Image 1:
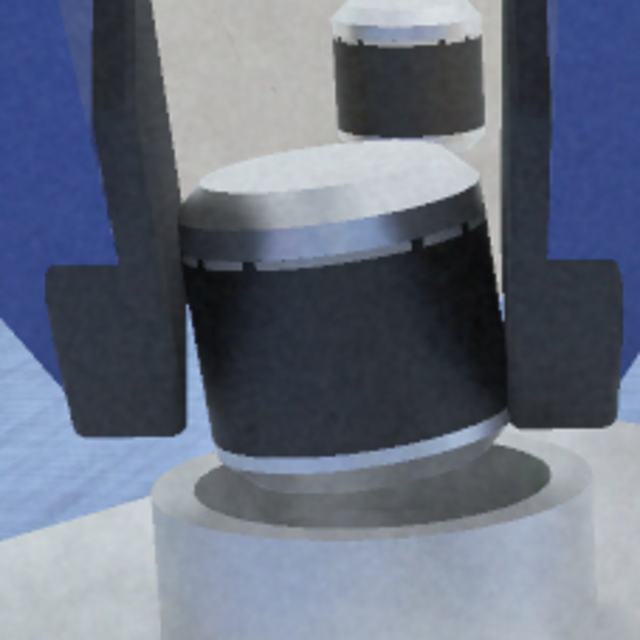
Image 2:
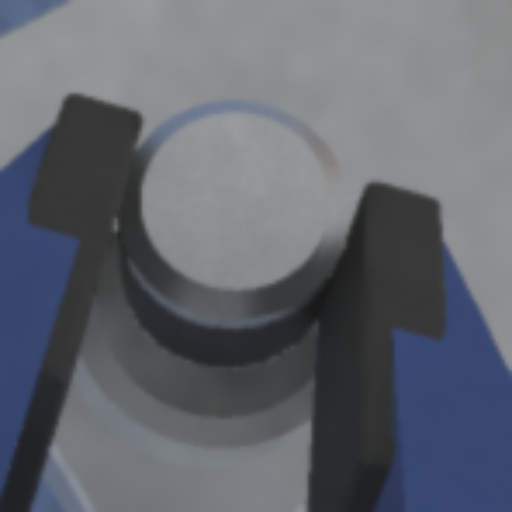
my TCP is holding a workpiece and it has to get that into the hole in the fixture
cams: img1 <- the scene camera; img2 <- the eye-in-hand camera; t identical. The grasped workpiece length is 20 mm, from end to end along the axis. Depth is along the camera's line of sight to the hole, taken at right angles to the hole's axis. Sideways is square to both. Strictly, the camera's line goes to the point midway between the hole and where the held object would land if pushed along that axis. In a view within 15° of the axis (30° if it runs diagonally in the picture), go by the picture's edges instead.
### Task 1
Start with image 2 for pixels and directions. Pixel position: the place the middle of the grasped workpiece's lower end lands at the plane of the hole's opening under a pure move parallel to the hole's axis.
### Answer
(225, 274)

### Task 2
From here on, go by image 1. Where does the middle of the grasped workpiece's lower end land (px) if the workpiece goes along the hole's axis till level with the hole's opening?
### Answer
(372, 473)

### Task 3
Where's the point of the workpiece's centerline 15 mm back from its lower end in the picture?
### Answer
(335, 243)

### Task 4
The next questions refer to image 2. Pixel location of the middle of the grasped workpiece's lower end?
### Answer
(226, 271)

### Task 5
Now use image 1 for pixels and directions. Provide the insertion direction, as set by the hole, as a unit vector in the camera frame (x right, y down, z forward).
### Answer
[0.00, 0.96, 0.29]

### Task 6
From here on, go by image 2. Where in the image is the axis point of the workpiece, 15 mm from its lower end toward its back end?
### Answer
(233, 219)

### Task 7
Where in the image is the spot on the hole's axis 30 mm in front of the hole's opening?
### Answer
(272, 195)

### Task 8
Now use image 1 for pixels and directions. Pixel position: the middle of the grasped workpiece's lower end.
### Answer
(371, 459)

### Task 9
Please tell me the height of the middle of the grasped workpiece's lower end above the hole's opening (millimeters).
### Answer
1.0

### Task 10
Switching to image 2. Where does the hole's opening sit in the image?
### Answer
(221, 293)

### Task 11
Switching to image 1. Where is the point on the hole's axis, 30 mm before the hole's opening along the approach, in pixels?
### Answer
(349, 35)

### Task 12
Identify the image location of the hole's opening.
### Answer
(374, 480)

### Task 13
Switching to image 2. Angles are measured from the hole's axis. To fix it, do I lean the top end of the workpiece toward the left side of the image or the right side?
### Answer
Right side

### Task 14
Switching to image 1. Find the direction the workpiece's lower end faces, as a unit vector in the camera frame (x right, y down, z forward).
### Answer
[0.10, 0.95, 0.30]

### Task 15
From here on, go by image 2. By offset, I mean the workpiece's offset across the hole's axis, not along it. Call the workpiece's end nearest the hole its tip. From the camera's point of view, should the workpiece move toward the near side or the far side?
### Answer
Toward the near side.

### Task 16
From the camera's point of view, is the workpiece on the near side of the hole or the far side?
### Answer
The far side.
